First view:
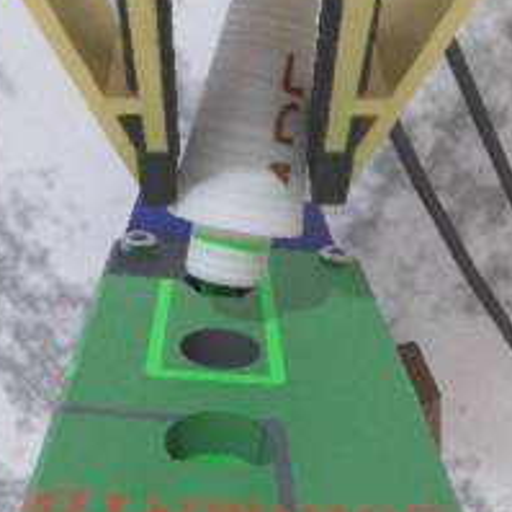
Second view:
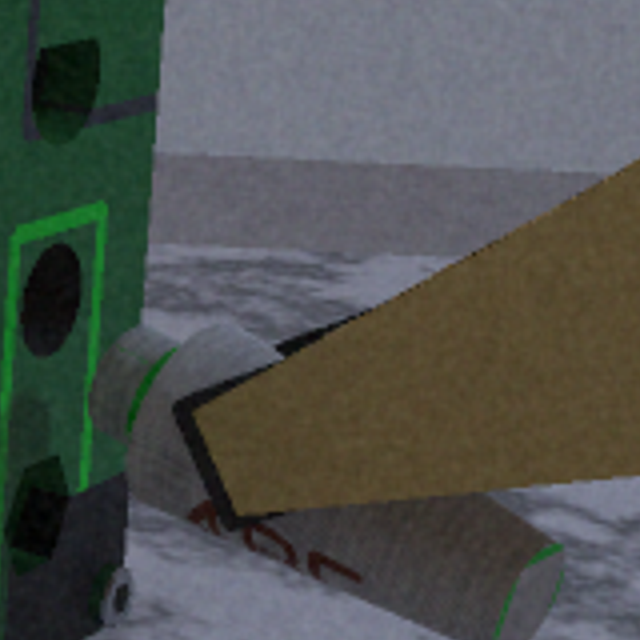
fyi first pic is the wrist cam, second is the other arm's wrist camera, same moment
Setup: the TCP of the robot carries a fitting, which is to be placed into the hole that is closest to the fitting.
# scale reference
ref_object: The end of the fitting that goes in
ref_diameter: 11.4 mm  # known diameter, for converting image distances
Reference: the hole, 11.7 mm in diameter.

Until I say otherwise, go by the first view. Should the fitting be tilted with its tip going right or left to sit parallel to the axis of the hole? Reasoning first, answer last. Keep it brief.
Tip at (224, 276)
30 mm back along its center line: (263, 68)
If it were straight, that would be at (242, 67)
The difference has a component of 21.1 px right
At about 7.35 px/mm, that's 21.1 / 7.35 = 2.9 mm
Its rear end leans asin(2.9 / 30) = 6° that way, so its tip points left
So: Right

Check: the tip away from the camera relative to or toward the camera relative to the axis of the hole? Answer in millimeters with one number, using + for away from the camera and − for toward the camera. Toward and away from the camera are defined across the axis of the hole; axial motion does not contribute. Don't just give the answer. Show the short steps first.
The first view: tip at (224, 276), hole at (220, 347)
The second view: tip at (122, 376), hole at (51, 300)
Let g be the gap along the axis, d the offset away from the first view's camera, and s the offset to the right in the first view
s ≈ -0.4 mm
In the first view it looks 10.3 mm out along the axis: 0.87 g + 0.49 d = 10.3
In the second view it looks 5.7 mm across the axis (down is positive): 0.97 d + 0.26 s = 5.7
Solving: g = 8.5 mm, d = 6.0 mm
So: 6.0

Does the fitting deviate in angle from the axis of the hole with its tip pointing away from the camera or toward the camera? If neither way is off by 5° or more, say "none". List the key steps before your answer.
If it were straight, the fitting would be seen about 66° from end-on
It's seen about 78° from end-on
Its rear end leans 78 - 66 = 12° away from the camera, so its tip points toward the camera
So: Toward
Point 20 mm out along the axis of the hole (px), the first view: (232, 213)
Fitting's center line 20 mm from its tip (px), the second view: (294, 471)
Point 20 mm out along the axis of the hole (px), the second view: (234, 343)
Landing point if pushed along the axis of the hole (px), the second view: (48, 358)
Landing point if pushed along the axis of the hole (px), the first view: (219, 327)
